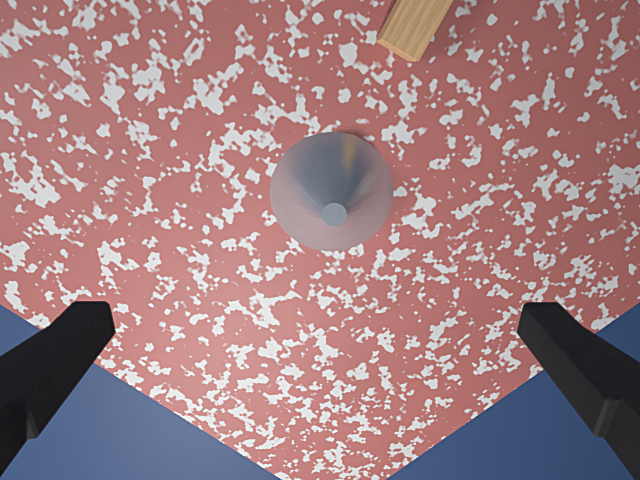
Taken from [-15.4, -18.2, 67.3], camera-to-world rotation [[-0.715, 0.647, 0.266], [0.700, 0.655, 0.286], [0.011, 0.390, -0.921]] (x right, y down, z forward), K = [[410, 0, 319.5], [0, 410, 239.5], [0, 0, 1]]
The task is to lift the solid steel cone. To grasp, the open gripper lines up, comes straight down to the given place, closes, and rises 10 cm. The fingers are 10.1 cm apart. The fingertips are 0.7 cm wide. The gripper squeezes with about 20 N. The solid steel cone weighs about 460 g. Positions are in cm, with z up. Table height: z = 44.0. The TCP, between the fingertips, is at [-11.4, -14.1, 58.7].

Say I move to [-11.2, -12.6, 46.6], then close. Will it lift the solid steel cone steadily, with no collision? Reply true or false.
false

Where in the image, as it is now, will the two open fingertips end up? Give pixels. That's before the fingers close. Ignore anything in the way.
[237, 208] and [427, 209]
